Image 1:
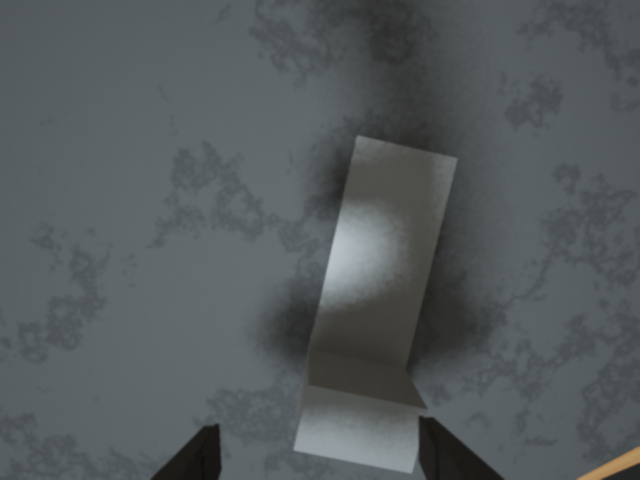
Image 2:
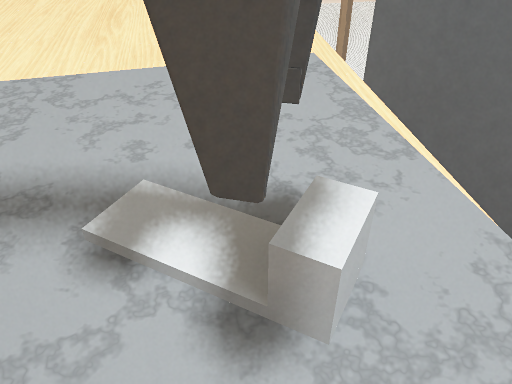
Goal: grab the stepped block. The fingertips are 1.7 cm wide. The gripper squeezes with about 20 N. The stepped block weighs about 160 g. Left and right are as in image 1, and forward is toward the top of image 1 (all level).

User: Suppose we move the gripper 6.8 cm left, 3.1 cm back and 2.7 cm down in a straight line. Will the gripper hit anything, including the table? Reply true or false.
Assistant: false
